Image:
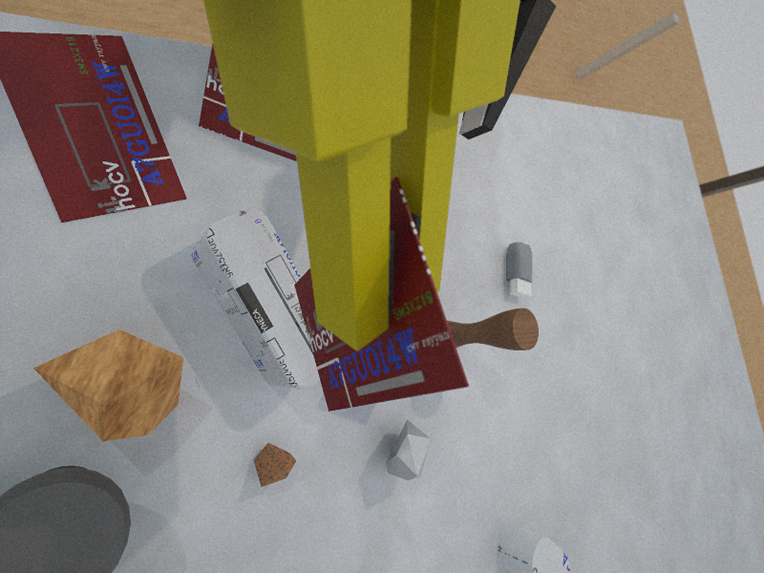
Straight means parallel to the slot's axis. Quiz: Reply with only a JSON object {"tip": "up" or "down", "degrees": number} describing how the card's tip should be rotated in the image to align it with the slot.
{"tip": "up", "degrees": 10}

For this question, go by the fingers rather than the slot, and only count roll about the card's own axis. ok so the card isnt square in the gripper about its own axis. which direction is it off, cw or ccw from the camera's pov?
cw

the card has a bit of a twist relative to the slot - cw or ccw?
cw

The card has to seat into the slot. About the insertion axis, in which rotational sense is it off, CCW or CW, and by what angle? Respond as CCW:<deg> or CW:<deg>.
CW:20

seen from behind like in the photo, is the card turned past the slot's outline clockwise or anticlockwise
clockwise

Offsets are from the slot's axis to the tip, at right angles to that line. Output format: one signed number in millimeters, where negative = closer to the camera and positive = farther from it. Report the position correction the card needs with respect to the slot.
6.8

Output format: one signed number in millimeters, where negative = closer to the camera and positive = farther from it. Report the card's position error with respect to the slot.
-6.8

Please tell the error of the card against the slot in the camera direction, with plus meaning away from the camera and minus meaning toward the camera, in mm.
-6.8 mm

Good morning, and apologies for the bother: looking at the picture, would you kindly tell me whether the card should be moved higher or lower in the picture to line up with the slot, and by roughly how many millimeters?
Higher, by 13.7 mm

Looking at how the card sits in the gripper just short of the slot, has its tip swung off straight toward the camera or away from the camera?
Its tip has swung 5° away from the camera.
